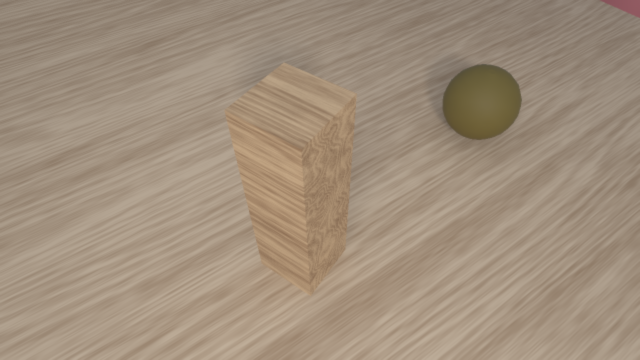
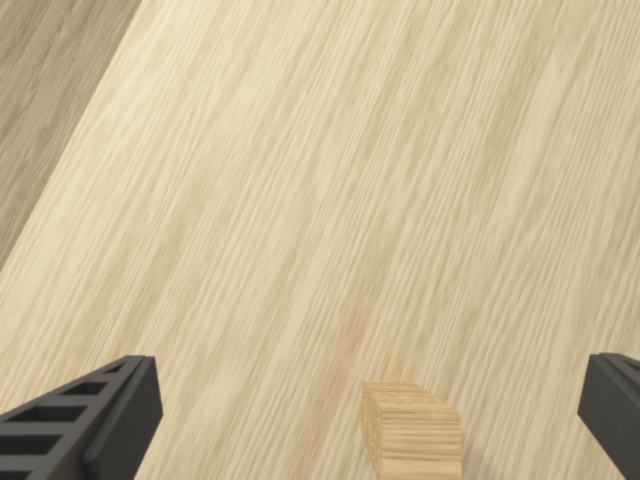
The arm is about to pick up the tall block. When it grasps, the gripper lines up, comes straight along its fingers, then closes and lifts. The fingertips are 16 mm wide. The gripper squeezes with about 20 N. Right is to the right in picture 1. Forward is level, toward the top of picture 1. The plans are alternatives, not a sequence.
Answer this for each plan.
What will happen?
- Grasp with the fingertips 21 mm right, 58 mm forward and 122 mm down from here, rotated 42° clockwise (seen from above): It slips out as the fingers close.
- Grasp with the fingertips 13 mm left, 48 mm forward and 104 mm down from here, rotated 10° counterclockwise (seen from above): The fingers miss it, and close on air.
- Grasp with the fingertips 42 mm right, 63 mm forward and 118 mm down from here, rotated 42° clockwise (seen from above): The fingers miss it, and close on air.
